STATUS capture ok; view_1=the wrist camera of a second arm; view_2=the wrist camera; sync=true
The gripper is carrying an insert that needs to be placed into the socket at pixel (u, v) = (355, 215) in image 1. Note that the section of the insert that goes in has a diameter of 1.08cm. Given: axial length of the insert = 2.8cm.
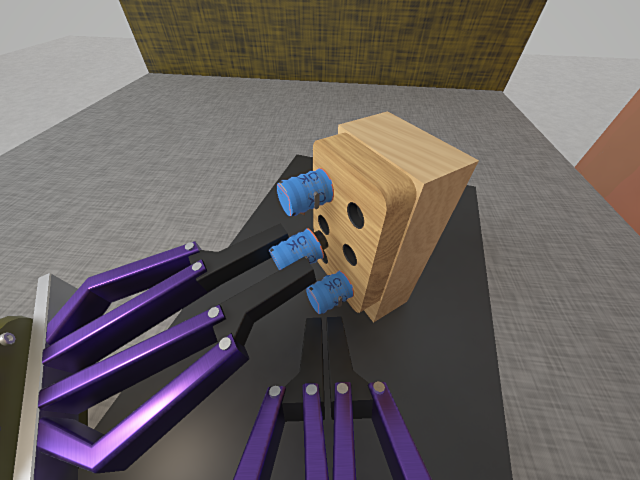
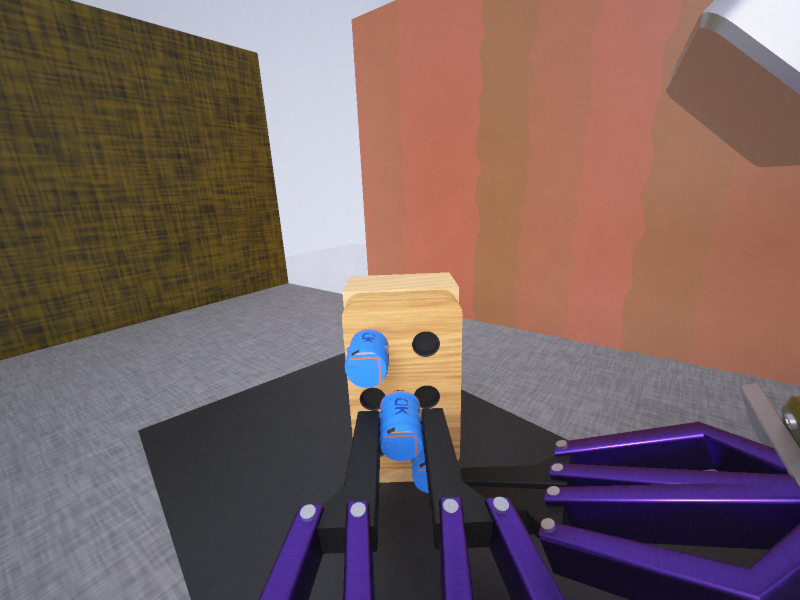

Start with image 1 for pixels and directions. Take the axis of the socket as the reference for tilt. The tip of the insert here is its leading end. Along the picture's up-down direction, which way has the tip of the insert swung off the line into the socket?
Upward
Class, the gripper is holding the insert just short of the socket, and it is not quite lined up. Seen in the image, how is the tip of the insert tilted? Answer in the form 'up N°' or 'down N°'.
up 5°
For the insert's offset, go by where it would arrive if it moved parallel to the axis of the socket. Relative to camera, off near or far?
Far
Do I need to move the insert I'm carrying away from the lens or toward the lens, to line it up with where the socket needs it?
I need to move it toward the lens.
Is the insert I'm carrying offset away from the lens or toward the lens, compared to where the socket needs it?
It's offset away from the lens.
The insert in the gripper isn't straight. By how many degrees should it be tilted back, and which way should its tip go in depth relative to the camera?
6°, tip away from the camera
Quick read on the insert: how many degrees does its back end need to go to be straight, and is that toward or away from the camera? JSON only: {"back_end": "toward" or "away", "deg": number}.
{"back_end": "toward", "deg": 6}
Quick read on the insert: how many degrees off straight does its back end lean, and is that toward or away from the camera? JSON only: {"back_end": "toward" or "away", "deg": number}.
{"back_end": "away", "deg": 6}
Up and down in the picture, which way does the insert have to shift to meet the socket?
Up
